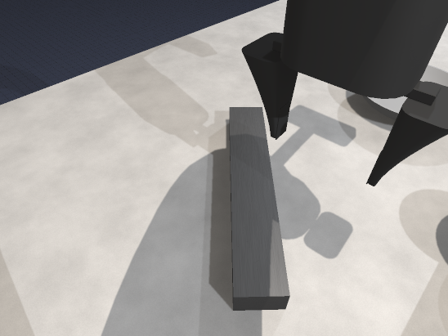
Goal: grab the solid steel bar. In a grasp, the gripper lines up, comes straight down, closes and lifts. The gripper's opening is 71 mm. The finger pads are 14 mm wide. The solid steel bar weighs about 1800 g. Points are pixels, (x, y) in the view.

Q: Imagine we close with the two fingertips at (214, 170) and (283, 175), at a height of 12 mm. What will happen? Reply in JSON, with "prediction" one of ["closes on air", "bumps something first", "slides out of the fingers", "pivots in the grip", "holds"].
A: {"prediction": "pivots in the grip"}
